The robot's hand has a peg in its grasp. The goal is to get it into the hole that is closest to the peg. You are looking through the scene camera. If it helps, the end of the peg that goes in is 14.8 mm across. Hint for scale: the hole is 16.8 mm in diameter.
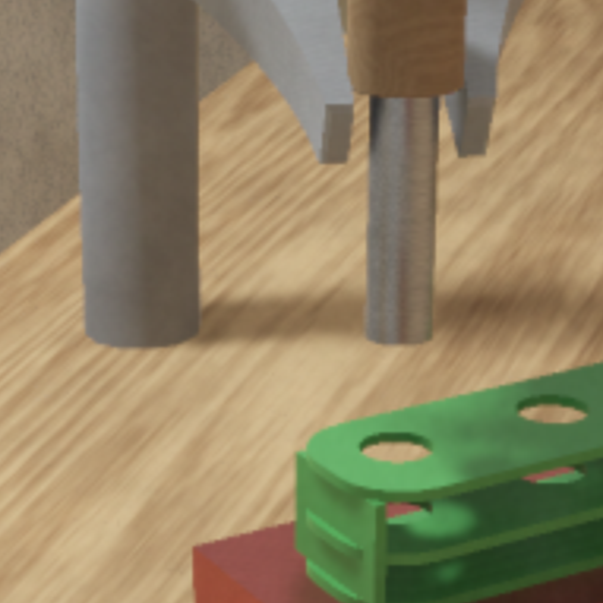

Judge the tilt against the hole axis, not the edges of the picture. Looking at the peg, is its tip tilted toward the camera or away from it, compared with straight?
toward
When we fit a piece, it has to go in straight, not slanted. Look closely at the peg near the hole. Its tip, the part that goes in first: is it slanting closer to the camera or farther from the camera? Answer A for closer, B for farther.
A
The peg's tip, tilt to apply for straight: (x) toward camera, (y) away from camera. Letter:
y
